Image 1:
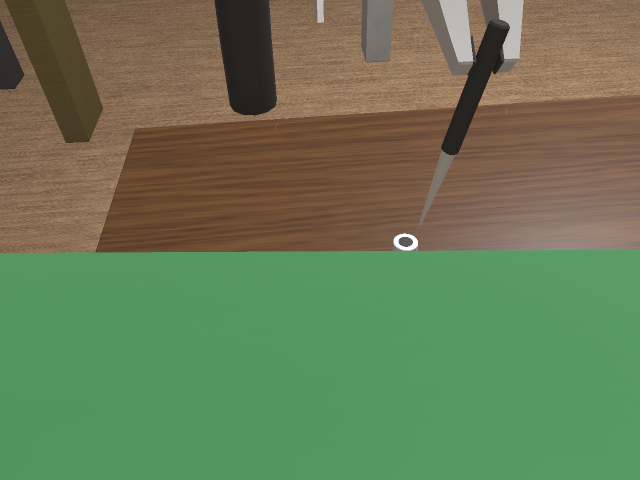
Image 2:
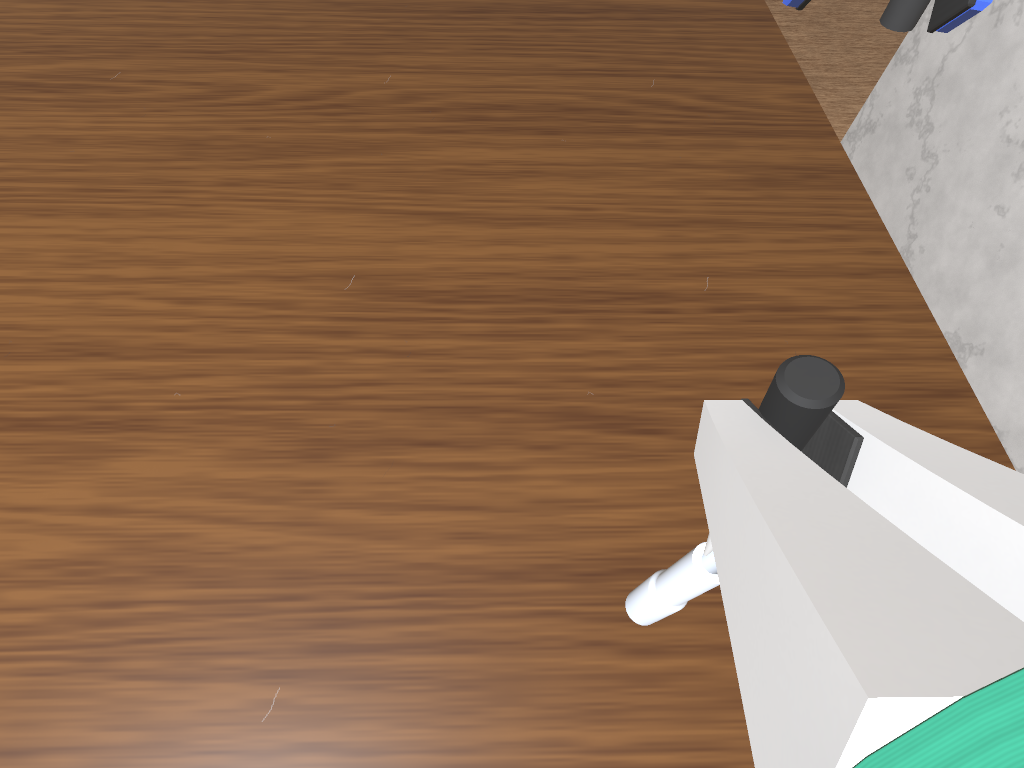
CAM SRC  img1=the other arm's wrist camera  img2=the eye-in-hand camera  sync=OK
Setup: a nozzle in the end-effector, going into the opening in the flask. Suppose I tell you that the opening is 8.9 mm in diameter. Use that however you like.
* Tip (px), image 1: (419, 224)
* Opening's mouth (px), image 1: (405, 241)
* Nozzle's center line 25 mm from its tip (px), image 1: (432, 192)
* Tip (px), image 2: (705, 553)
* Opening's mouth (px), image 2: (713, 562)
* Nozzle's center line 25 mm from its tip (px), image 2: (716, 536)
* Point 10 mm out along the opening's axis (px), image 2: (723, 555)
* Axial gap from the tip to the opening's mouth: 13.8 mm
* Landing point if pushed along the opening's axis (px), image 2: (693, 562)
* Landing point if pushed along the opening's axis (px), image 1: (417, 240)
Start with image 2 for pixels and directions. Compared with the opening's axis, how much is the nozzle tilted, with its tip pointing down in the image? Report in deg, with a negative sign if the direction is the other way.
-0.6
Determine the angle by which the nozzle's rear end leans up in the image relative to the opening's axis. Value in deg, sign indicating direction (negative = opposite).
-0.6
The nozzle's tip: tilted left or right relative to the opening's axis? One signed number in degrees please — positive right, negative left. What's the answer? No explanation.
11.6
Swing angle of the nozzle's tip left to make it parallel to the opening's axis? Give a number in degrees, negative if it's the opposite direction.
11.6
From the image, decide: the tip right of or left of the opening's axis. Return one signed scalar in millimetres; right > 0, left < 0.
-7.6
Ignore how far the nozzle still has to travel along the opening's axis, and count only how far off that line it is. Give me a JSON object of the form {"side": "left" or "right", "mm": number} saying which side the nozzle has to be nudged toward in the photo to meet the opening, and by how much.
{"side": "right", "mm": 7.6}
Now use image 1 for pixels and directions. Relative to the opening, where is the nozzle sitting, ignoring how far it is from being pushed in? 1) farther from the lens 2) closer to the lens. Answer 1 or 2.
1
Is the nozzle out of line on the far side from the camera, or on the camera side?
On the far side from the camera, 2.1 mm.
